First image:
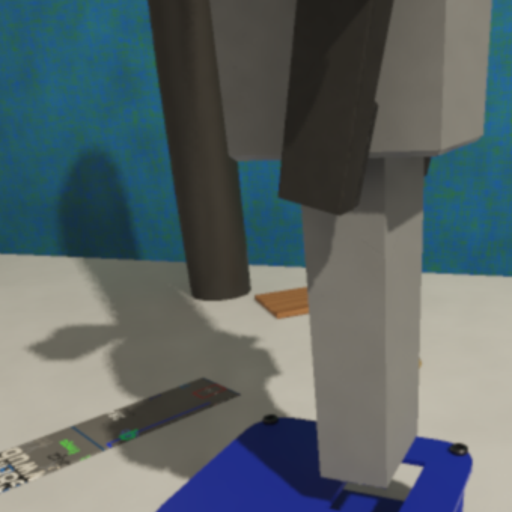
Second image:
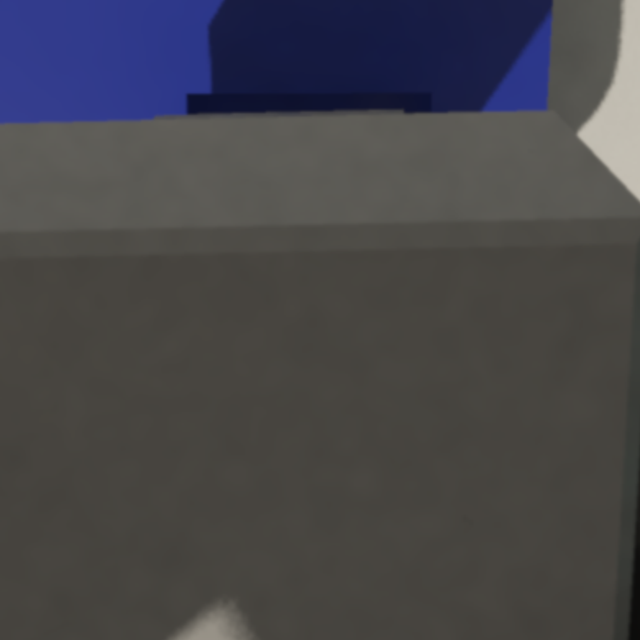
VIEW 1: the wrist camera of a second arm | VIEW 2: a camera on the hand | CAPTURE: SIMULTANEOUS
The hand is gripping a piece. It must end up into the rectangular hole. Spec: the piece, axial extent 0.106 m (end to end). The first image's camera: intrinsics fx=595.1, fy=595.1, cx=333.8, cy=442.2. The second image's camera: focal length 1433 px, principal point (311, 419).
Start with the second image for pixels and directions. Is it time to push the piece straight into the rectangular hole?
No. Shift the piece 0.33 cm to the right. Then slide it straight in.

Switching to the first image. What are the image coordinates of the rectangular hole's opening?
(378, 483)

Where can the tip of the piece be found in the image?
(372, 455)

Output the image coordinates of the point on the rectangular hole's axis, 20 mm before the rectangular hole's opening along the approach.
(377, 420)

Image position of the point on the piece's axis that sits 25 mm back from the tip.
(370, 368)

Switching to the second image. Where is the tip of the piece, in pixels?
(281, 184)

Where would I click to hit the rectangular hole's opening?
(309, 169)

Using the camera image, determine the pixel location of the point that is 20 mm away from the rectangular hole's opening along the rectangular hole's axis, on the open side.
(308, 204)

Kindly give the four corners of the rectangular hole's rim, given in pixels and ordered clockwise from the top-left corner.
(185, 93), (432, 92), (428, 241), (191, 242)

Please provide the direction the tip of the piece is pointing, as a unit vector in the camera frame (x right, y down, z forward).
[0.00, -0.36, 0.93]

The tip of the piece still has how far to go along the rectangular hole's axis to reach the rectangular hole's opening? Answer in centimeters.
1.10 cm

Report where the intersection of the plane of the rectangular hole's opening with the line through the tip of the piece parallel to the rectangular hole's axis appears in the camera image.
(283, 166)

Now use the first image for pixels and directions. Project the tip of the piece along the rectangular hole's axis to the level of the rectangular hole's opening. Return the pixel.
(372, 489)

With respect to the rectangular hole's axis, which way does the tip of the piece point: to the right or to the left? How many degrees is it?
0 degrees
